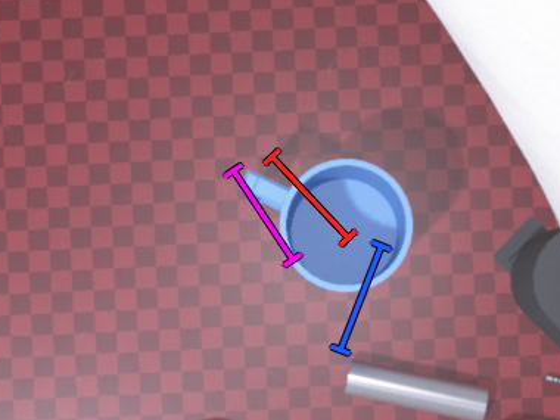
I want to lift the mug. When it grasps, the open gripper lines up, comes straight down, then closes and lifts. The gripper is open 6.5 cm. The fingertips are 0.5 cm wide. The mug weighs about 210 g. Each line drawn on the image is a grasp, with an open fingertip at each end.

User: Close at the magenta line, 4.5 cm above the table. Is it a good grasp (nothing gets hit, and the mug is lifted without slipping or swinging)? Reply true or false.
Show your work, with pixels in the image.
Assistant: Open fingertips: [233, 170] and [292, 259]
Way in: a finger hits the mug at [293, 265].
Answer: false
